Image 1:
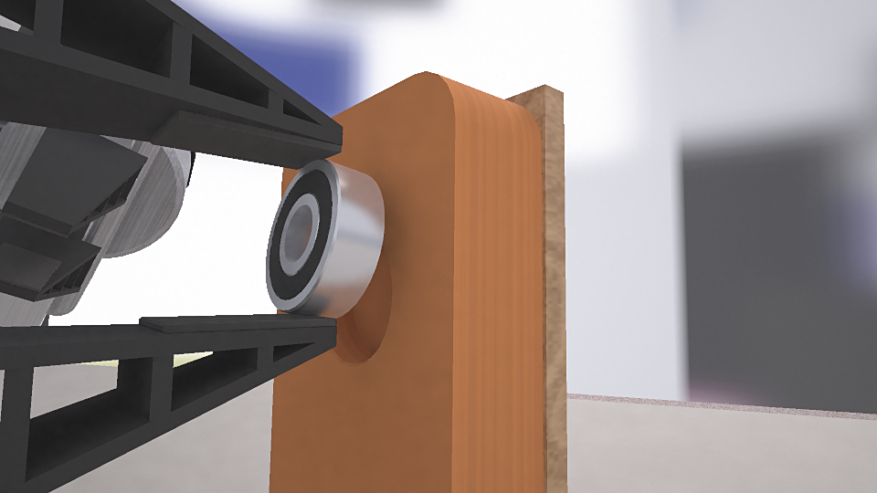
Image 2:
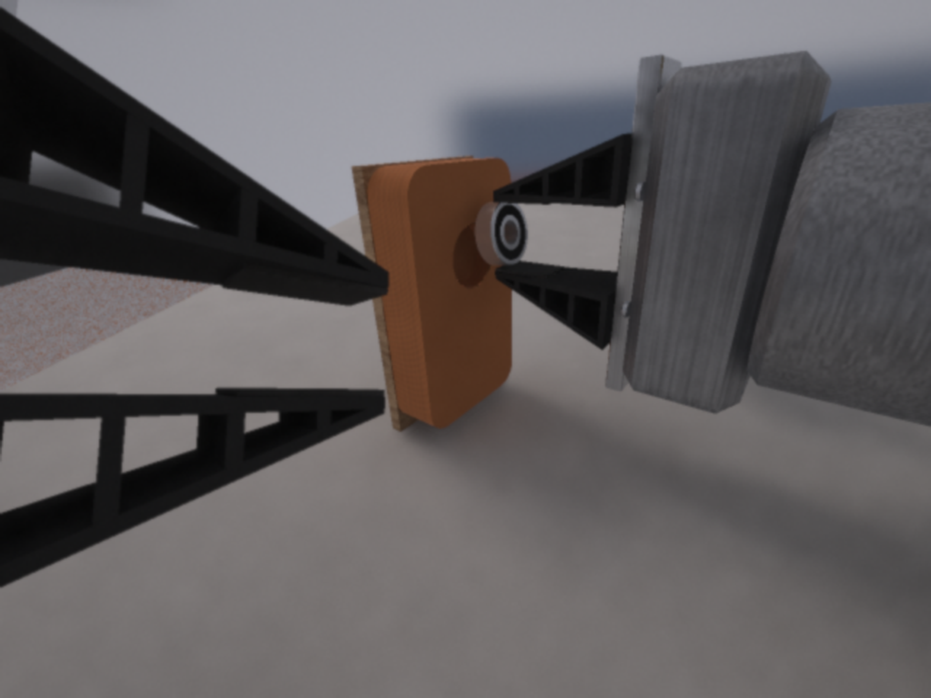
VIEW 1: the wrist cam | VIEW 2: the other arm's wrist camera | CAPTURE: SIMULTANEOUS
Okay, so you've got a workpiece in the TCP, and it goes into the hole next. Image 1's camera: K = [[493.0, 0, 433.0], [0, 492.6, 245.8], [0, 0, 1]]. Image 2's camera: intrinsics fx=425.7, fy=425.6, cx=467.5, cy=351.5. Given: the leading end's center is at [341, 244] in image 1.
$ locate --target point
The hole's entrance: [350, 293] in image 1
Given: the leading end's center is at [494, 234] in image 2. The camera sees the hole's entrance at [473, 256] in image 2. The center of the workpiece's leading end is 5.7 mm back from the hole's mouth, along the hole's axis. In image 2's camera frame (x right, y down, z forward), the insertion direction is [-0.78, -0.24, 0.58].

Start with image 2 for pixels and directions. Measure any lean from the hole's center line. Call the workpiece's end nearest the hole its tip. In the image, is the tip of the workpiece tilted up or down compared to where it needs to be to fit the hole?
down
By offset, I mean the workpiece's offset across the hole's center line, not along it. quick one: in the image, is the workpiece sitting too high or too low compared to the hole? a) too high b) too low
a
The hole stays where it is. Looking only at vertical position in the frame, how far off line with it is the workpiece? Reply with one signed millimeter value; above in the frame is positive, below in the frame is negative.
+9 mm
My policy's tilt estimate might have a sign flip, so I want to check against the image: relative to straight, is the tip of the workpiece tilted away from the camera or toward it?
The tip is tilted away from the camera.
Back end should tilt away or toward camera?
away
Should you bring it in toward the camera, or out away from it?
In toward the camera
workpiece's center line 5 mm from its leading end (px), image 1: [313, 237]
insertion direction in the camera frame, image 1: [0.76, 0.06, 0.64]
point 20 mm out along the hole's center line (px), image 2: [517, 262]
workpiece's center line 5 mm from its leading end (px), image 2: [505, 233]
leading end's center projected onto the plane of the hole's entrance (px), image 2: [482, 233]
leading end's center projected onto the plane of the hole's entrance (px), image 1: [371, 247]
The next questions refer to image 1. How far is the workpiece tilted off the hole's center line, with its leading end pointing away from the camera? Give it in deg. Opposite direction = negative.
-1
